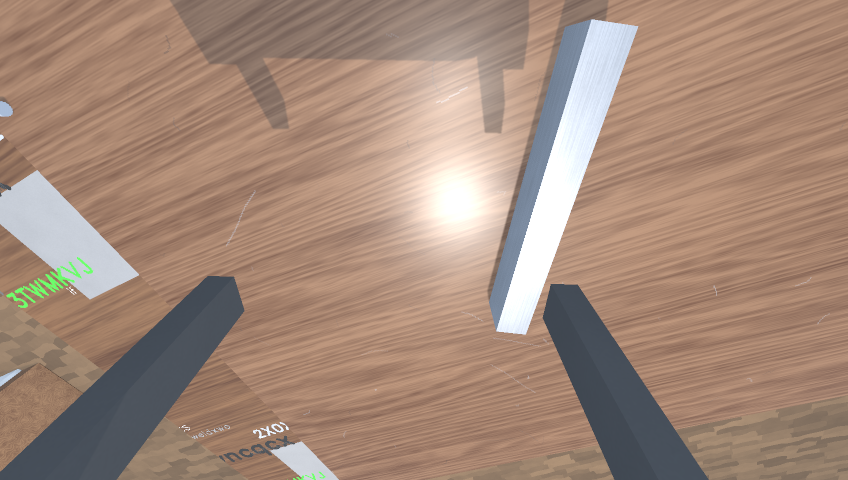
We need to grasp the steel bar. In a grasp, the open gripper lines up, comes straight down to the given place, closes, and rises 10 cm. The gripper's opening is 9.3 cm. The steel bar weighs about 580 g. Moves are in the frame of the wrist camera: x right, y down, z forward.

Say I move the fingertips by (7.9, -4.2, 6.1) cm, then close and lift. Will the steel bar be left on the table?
No.

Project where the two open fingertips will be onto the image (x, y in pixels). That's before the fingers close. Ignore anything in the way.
(470, 187) and (660, 191)

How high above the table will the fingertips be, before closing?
1.8 cm

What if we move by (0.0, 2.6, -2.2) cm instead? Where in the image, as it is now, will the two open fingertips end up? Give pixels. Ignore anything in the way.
(187, 418) and (581, 429)

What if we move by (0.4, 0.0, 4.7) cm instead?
(308, 275) and (515, 280)

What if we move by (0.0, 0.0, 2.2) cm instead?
(273, 283) and (523, 289)

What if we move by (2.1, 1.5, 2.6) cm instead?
(333, 319) and (575, 325)
